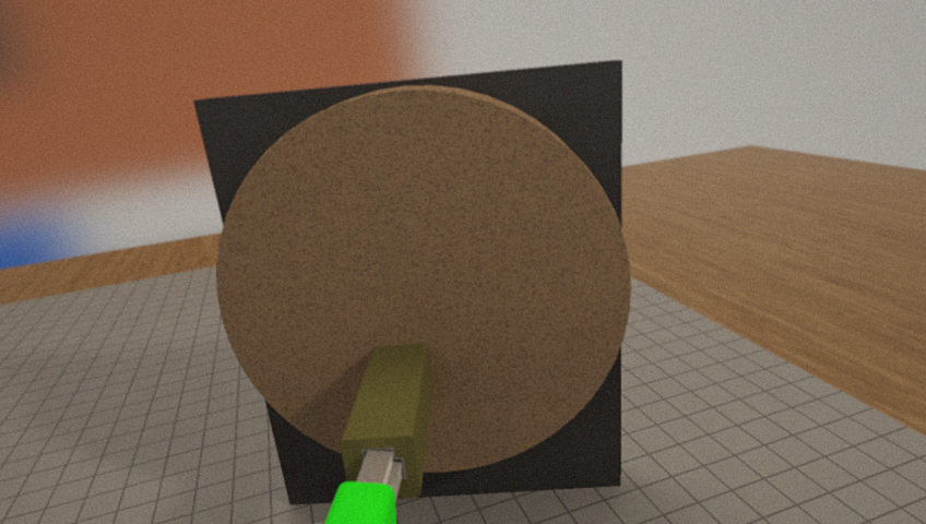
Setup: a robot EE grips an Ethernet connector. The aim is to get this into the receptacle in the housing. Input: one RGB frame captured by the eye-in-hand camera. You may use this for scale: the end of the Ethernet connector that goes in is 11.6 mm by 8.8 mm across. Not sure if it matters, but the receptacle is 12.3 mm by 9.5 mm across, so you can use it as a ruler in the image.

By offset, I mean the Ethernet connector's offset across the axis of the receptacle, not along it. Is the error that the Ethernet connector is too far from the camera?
No
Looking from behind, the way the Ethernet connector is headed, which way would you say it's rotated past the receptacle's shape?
Clockwise.
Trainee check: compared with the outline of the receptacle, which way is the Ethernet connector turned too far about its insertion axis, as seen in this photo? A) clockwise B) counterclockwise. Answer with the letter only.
A
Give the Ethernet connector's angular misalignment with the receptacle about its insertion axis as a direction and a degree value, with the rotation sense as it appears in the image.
clockwise 5 deg
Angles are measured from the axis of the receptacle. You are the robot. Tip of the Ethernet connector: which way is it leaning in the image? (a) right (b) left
a
